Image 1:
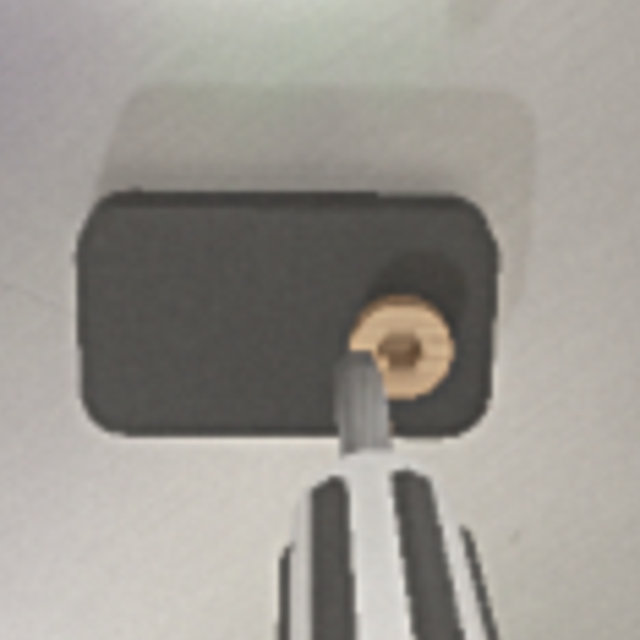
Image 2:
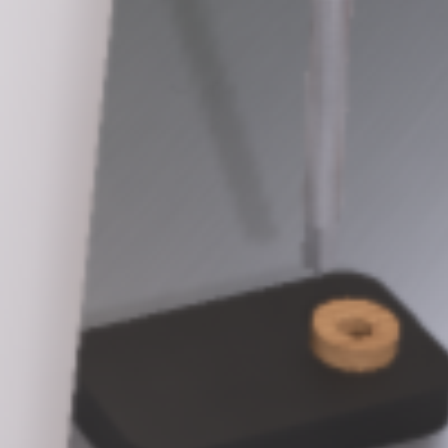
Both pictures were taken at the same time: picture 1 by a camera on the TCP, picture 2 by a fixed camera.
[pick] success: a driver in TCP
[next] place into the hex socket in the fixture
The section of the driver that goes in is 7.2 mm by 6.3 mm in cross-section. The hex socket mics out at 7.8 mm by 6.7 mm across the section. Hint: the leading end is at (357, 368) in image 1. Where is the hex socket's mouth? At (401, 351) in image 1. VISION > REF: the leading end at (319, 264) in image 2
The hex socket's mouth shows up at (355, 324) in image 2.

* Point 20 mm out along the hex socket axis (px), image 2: (367, 236)

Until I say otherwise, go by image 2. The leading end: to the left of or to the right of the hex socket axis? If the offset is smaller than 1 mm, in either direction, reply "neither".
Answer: Left

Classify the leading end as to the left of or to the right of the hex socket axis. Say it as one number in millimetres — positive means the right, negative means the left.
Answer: -8.1

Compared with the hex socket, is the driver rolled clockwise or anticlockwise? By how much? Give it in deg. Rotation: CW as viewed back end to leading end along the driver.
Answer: Unclear from this view: probably between 6° clockwise and 24° anticlockwise. A closer look or another angle would help.
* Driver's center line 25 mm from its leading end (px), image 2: (324, 147)
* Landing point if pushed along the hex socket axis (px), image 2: (312, 325)
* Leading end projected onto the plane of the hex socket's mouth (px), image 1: (353, 336)

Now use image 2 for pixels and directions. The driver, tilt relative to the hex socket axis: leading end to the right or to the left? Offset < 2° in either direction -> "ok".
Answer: Right

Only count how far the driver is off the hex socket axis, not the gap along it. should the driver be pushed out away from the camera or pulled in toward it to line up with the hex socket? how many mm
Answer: pushed out away from the camera, 2.3 mm

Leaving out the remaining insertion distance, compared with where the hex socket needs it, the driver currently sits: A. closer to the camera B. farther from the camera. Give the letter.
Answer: A
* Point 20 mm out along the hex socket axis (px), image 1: (412, 400)
